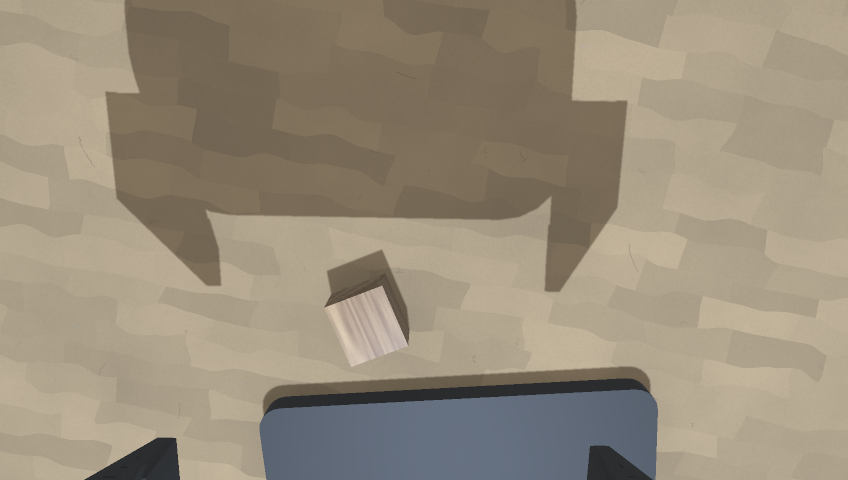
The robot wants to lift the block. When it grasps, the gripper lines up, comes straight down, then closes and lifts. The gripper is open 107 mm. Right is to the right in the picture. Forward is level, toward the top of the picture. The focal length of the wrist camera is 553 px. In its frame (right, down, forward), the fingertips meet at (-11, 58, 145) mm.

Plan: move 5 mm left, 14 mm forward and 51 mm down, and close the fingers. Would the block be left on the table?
No.

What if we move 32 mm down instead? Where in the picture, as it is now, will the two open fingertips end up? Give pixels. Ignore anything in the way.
(222, 398) and (559, 404)

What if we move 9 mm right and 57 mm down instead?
(272, 364) and (568, 369)
